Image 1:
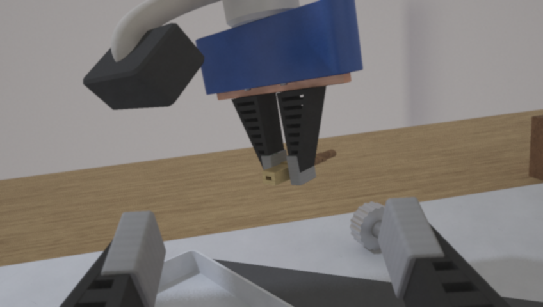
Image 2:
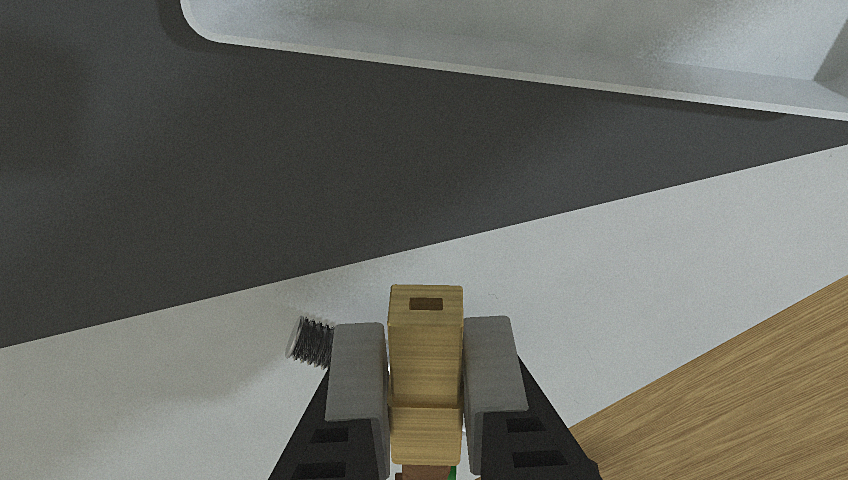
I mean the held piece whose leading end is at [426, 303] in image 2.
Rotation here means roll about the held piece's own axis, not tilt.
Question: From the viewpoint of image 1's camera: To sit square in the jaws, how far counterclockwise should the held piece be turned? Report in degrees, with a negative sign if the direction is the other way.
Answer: +4

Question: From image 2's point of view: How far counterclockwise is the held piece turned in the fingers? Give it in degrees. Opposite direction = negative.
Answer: -4

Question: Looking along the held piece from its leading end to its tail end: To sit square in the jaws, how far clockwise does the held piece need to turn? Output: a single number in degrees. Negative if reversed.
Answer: -4
